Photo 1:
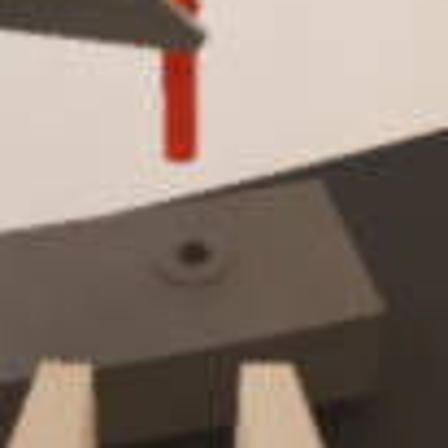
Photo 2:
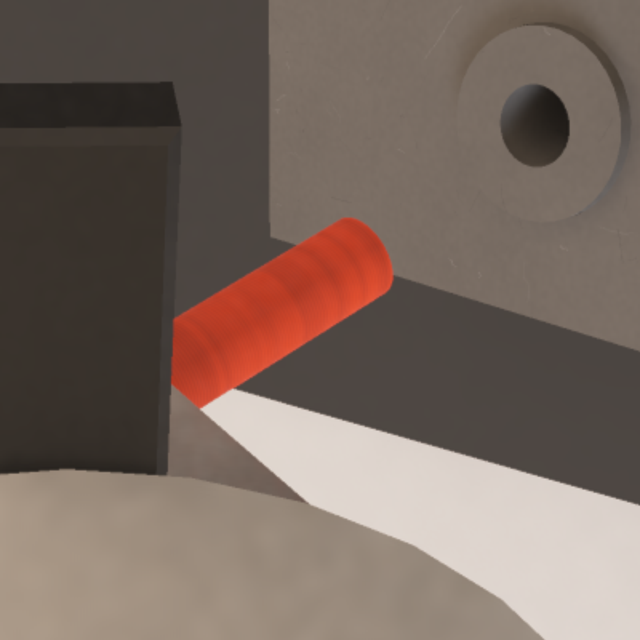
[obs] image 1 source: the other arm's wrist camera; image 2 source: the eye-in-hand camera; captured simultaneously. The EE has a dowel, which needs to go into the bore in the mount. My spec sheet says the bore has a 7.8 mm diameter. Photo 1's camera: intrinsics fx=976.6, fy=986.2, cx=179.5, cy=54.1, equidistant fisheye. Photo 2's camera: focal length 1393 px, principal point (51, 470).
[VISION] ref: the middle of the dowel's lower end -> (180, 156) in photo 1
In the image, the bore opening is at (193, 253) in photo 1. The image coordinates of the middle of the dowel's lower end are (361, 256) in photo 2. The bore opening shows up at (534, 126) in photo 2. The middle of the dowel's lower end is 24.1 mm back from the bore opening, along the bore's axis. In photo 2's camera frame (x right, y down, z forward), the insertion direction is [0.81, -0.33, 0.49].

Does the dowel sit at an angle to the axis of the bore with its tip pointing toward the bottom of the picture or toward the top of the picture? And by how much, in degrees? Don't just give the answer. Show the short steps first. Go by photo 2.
Tip at (361, 256)
20 mm back along its center line: (183, 366)
If it were straight, that would be at (188, 319)
The difference has a component of 43.9 px toward the bottom of the picture
At about 12.18 px/mm, that's 43.9 / 12.18 = 3.6 mm
Its tail end leans asin(3.6 / 20) = 10° that way, so its tip points toward the top of the picture
Answer: up, 10°
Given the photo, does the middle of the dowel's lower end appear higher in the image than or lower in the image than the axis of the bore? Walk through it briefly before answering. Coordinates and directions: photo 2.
Tip at (361, 256), bore at (534, 126)
Gap along the axis ≈ 24.1 mm
Pushed straight in, it lands at (537, 192)
Its miss has a component of 64.0 px toward the bottom of the picture
Scale that way ≈ 10.53 px/mm
Offset = 64.0 / 10.53 = 6.1 mm
Answer: lower
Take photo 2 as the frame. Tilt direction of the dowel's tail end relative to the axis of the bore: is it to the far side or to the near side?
far side
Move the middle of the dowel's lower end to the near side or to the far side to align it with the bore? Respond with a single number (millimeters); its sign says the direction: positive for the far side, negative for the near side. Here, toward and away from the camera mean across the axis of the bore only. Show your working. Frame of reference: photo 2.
Photo 2: tip at (361, 256), bore at (534, 126)
Photo 1: tip at (180, 156), bore at (193, 253)
Let g be the gap along the axis, d the offset away from photo 2's camera, and s the offset downward in photo 2
s ≈ 6.1 mm
In photo 2 it looks 16.4 mm out along the axis: 0.62 g + 0.78 d - 0.03 s = 16.4
In photo 1 it looks -2.2 mm across the axis (right is positive): 0.8 d - 0.6 s = -2.2
Solving: g = 24.5 mm, d = 1.8 mm
Answer: -1.8
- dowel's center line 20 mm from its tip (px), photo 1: (179, 70)
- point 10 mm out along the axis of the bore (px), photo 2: (464, 149)
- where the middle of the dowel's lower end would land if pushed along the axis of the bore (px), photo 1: (183, 236)
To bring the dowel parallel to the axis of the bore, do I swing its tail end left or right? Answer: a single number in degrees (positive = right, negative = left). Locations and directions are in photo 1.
-2
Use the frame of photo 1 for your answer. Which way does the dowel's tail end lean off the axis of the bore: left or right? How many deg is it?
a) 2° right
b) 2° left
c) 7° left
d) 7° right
a
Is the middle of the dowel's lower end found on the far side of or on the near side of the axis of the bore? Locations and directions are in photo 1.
far side
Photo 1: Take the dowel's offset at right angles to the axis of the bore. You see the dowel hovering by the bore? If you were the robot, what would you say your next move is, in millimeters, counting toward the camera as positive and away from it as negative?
+6.0 mm
